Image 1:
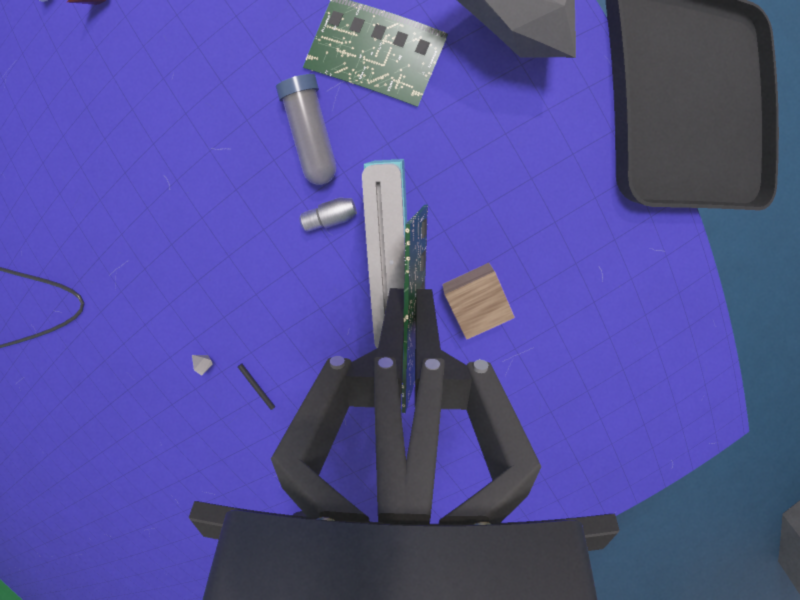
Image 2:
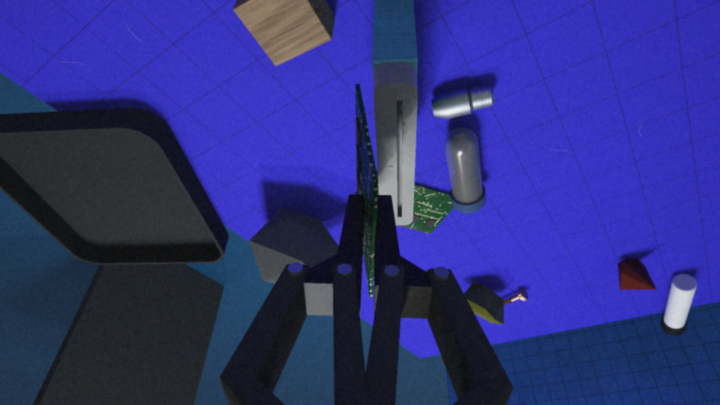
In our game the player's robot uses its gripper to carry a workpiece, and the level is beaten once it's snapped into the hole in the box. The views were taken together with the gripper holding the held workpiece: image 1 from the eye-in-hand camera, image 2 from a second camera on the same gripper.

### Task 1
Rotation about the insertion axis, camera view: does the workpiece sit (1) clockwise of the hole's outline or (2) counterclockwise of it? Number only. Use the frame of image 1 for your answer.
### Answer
1
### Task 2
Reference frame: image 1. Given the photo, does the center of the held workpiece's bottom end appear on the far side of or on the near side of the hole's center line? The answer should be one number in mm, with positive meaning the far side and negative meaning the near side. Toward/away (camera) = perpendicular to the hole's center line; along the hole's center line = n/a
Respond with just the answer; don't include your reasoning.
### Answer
8.4
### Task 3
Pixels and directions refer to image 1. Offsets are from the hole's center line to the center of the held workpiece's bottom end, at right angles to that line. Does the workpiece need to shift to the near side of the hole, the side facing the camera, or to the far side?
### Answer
near
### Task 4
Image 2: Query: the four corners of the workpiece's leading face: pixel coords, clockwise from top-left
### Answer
x=355, y=87, x=359, y=87, x=359, y=207, x=356, y=207
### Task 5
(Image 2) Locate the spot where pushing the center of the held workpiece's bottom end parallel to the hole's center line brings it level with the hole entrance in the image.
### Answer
x=358, y=151
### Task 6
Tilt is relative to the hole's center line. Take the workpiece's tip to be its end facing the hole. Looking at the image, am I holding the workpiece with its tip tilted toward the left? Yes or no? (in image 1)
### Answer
No
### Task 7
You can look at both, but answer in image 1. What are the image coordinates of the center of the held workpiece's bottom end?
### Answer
x=423, y=284
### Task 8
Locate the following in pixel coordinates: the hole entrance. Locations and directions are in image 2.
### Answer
x=399, y=167
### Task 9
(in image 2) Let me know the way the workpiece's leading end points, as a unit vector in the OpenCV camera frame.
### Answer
[-0.11, -0.76, 0.63]
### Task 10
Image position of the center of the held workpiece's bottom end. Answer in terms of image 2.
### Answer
x=357, y=155
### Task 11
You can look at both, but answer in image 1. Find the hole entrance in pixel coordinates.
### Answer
x=383, y=262
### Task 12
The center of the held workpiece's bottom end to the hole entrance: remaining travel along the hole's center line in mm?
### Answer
2.9 mm
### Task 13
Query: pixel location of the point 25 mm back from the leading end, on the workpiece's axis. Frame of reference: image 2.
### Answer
x=364, y=198
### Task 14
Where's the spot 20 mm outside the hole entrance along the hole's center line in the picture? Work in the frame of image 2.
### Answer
x=400, y=200
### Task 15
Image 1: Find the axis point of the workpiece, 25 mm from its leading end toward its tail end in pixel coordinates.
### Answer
x=415, y=303
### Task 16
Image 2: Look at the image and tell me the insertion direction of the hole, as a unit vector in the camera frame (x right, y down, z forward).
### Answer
[0.04, -0.78, 0.63]
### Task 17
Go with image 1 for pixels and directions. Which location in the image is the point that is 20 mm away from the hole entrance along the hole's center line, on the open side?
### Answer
x=380, y=274
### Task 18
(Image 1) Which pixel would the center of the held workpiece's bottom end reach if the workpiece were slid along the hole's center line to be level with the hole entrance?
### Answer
x=423, y=282
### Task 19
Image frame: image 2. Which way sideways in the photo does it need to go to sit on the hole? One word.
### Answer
right
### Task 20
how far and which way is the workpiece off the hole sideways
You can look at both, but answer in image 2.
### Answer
19.0 mm left
